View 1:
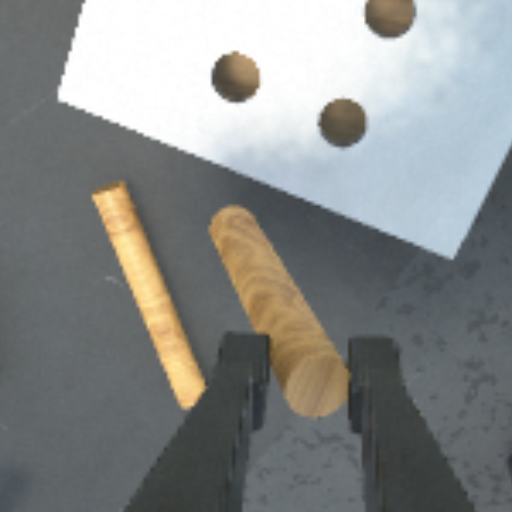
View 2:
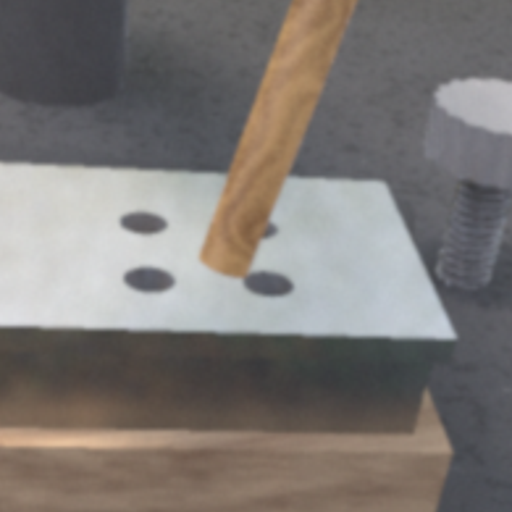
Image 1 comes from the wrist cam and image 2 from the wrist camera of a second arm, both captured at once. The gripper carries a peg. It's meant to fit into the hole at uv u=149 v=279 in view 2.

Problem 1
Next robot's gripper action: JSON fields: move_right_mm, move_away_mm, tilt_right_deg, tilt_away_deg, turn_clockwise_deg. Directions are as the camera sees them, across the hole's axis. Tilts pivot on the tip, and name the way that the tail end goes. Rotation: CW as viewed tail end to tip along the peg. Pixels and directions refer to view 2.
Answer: {"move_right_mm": -16.1, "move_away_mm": 27.9, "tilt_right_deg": -15, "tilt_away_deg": -7, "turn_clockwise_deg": 0}

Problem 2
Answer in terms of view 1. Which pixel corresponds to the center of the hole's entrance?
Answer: [235, 77]

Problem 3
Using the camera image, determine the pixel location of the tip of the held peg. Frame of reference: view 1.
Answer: [233, 228]

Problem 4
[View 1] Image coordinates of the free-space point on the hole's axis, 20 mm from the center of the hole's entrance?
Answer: [225, 91]

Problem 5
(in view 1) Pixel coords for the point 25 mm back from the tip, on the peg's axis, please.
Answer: [252, 264]

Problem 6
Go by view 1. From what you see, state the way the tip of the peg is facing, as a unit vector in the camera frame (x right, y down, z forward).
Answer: [-0.26, -0.40, 0.88]

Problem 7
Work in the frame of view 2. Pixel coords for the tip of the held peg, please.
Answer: [223, 265]

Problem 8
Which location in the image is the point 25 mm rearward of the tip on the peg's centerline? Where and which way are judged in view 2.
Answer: [266, 151]

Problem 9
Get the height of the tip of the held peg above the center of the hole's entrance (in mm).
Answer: 21

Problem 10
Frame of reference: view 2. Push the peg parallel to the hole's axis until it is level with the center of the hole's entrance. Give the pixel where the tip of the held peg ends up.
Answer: [214, 349]

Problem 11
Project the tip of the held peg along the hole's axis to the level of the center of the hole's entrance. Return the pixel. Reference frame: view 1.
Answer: [242, 203]

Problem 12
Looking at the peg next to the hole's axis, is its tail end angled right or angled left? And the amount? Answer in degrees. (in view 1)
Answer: 16 degrees right
